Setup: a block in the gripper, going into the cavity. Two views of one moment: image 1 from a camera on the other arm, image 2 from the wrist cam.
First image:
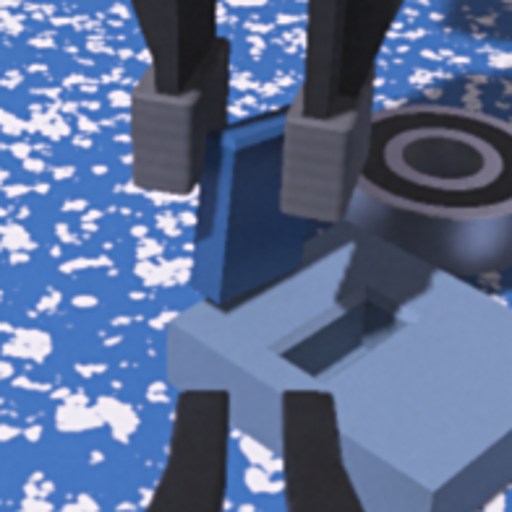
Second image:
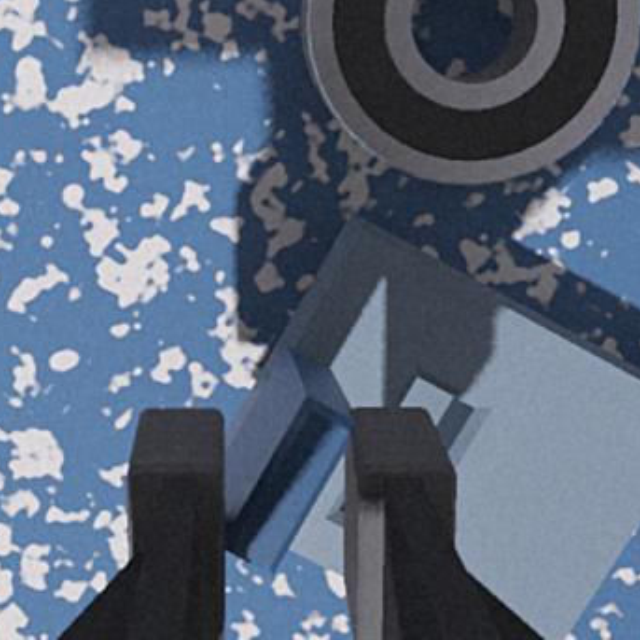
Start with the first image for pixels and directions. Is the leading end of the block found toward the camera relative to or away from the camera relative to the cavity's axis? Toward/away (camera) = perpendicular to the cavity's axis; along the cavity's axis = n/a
away
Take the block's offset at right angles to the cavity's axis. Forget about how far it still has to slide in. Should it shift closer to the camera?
Yes
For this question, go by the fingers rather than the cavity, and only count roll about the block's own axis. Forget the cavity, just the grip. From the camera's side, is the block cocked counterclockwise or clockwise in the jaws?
clockwise
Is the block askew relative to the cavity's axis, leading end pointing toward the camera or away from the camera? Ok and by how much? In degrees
toward, 5°
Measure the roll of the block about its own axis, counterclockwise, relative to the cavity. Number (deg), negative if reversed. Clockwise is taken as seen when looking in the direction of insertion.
-1
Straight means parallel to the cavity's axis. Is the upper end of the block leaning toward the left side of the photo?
No
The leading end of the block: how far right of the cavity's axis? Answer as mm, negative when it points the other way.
-14
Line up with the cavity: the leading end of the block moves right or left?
right
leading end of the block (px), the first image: (245, 281)
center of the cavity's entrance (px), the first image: (345, 331)
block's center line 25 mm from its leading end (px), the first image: (263, 121)
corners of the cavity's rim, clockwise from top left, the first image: (278, 348), (367, 292), (409, 316), (321, 374)
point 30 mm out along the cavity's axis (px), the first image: (365, 142)
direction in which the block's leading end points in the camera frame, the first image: [-0.10, 0.88, 0.46]
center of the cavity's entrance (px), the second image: (407, 463)
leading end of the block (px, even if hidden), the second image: (272, 418)
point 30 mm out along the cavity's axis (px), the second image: (458, 593)
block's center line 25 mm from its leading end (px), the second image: (290, 488)
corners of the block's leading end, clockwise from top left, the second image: (289, 353), (320, 370), (255, 482), (225, 465)
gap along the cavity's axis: 1 mm
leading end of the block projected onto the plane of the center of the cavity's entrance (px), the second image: (272, 415)
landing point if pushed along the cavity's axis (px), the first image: (245, 286)
